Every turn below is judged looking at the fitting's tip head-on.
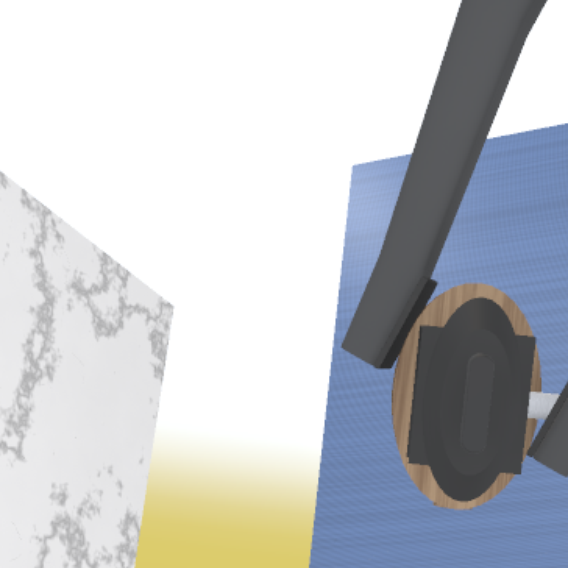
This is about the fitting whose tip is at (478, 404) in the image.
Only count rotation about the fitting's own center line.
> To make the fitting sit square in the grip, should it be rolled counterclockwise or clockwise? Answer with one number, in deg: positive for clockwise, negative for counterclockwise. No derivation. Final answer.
24
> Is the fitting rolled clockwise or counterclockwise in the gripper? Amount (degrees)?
24° counterclockwise
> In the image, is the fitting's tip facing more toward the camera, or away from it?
Toward
